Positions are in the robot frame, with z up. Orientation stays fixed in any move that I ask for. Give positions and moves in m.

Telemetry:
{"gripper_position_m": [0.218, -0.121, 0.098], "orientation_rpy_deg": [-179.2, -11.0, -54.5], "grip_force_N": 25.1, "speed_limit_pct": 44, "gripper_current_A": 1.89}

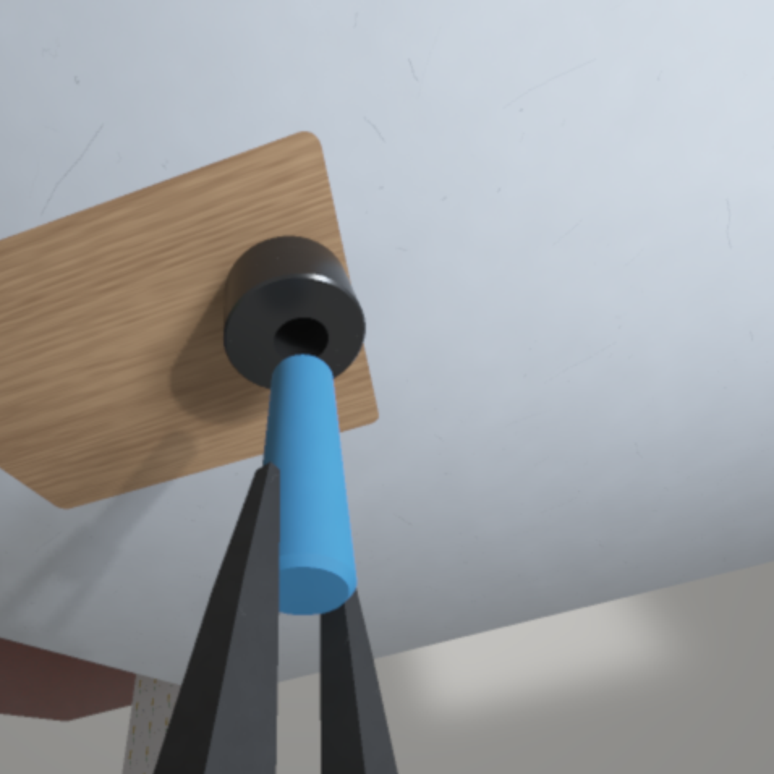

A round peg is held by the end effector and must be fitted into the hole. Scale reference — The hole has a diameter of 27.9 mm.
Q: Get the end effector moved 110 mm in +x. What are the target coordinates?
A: [0.328, -0.121, 0.098]

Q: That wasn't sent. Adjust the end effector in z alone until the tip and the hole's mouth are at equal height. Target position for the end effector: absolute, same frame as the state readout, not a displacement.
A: [0.218, -0.121, 0.064]
